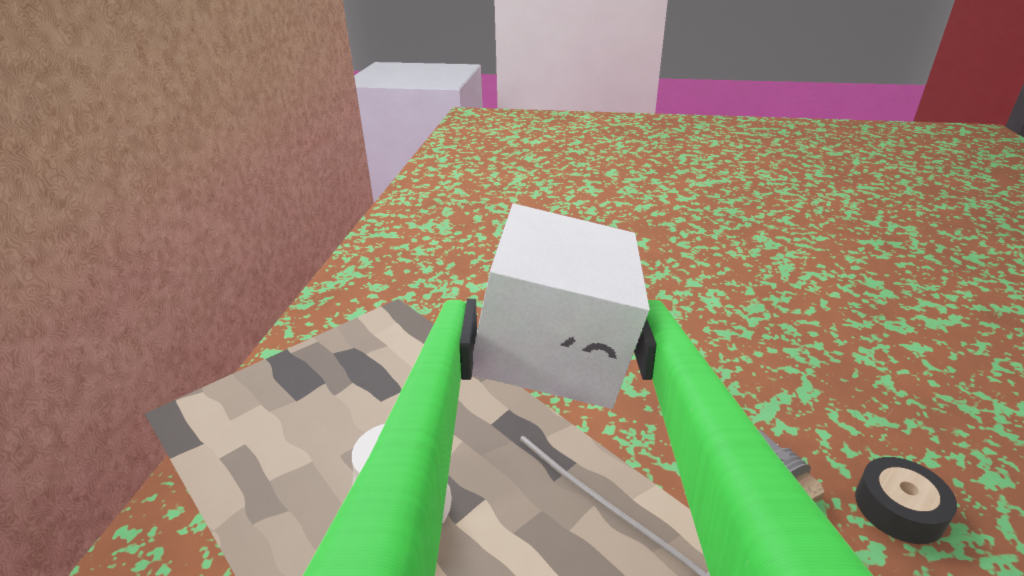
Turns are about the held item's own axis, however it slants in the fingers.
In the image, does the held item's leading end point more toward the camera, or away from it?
Away

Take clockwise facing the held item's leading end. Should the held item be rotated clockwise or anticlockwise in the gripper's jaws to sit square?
Clockwise
